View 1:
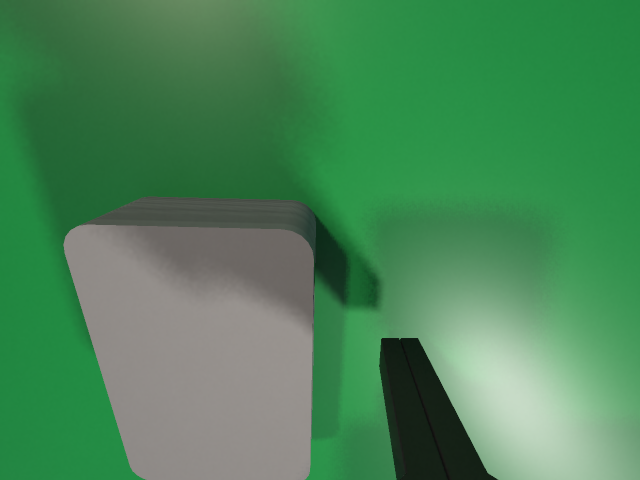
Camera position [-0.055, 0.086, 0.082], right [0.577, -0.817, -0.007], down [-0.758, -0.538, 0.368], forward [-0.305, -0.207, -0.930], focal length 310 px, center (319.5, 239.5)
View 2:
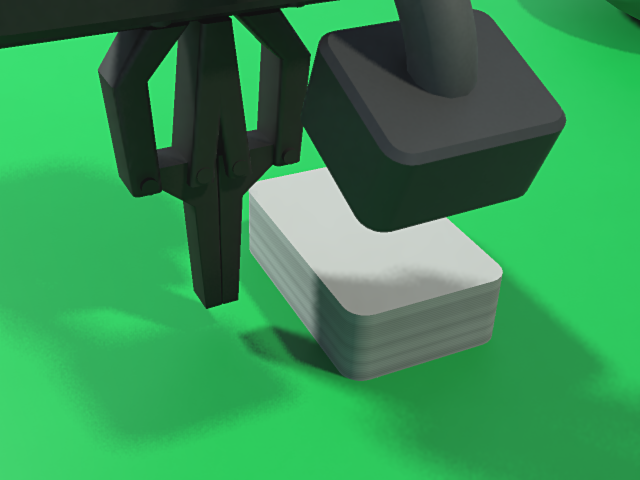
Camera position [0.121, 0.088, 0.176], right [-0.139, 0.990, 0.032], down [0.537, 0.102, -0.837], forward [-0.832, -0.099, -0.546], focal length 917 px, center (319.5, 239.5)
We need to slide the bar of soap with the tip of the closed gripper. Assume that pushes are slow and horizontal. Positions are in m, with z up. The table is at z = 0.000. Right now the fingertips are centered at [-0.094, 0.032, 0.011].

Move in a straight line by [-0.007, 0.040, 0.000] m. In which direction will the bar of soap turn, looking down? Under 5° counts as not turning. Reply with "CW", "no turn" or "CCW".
CCW
